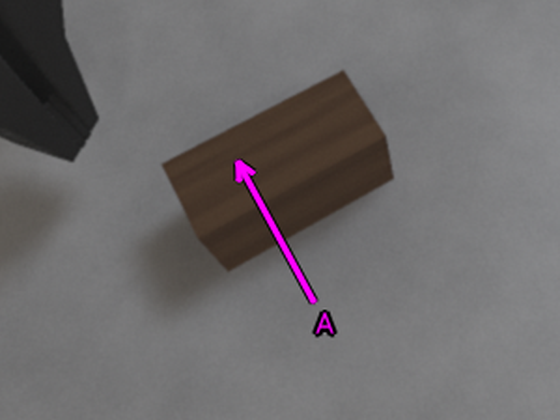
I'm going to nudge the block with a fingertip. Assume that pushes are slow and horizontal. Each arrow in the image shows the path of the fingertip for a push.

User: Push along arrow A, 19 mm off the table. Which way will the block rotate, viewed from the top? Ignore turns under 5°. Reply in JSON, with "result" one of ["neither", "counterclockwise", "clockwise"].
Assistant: {"result": "clockwise"}
